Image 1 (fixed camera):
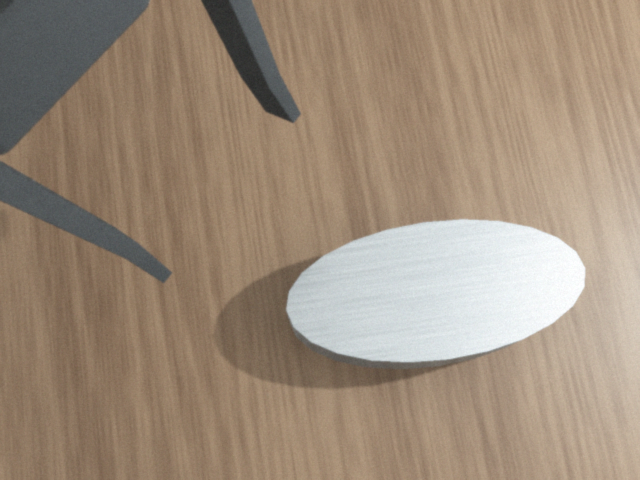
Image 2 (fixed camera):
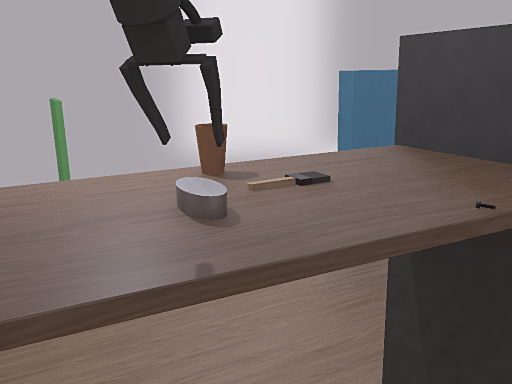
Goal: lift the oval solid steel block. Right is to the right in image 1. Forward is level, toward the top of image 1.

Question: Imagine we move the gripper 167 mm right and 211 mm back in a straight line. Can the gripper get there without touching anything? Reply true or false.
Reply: true
